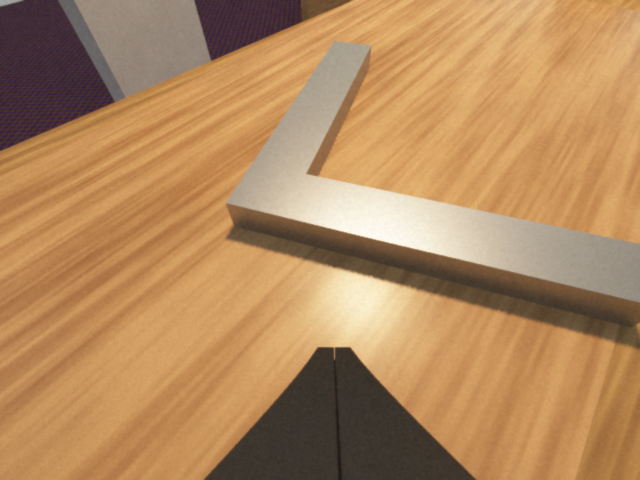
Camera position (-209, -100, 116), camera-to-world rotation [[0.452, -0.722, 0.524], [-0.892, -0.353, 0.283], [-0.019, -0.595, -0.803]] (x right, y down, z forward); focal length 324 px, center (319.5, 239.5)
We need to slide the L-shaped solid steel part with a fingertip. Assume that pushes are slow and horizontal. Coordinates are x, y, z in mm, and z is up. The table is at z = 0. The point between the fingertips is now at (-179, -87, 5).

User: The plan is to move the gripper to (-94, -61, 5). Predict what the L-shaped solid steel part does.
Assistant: It slides along with almost no turn.

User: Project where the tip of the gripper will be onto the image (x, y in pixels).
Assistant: (360, 178)

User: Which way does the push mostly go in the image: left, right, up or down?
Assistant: up

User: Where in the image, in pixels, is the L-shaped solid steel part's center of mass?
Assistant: (365, 164)

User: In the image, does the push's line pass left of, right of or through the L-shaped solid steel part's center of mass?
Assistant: Through it
